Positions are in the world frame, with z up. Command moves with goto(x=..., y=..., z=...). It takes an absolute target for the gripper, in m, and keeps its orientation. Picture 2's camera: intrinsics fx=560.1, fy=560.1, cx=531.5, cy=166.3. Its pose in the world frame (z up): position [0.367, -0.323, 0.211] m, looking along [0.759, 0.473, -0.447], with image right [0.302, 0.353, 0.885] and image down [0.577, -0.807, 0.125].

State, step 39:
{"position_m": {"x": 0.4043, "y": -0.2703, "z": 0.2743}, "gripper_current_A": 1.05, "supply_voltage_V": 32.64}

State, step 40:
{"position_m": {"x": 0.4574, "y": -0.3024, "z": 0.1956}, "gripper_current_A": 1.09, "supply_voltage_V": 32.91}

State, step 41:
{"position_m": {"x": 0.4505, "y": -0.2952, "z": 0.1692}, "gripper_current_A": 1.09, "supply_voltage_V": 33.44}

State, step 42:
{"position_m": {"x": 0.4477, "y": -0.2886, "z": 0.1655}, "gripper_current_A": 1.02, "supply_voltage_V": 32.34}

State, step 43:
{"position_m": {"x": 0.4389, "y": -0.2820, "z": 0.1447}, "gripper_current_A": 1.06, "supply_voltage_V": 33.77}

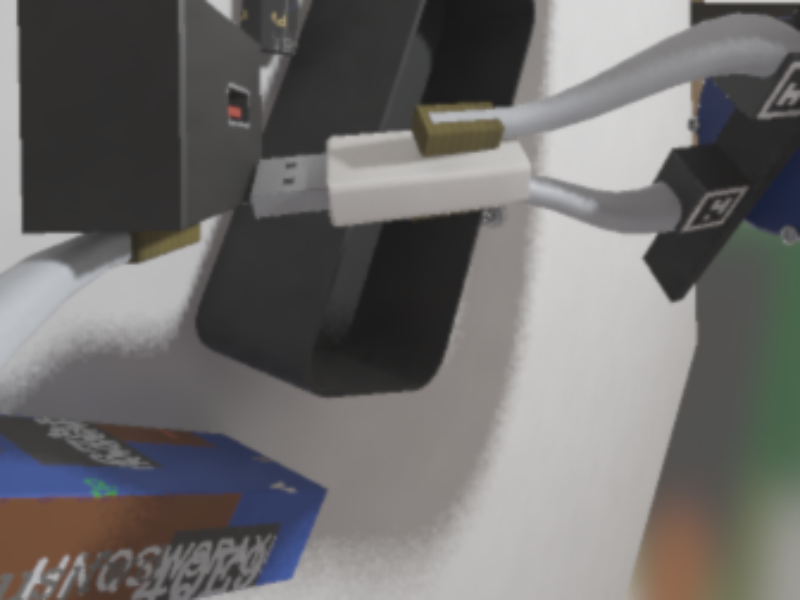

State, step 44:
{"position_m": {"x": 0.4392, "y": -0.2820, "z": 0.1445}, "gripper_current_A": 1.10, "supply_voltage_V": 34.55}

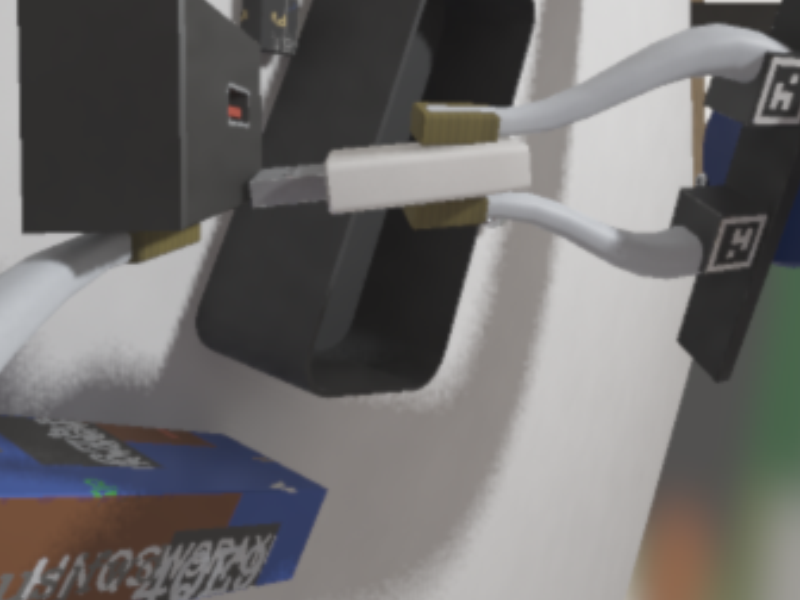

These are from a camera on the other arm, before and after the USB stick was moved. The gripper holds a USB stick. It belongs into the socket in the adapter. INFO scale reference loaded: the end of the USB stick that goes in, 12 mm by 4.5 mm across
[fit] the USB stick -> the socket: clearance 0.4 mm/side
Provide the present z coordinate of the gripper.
0.1445 m
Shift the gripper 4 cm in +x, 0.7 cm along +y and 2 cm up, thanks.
goto(x=0.4792, y=-0.2750, z=0.1645)
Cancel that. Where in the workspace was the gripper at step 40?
{"x": 0.4574, "y": -0.3024, "z": 0.1956}
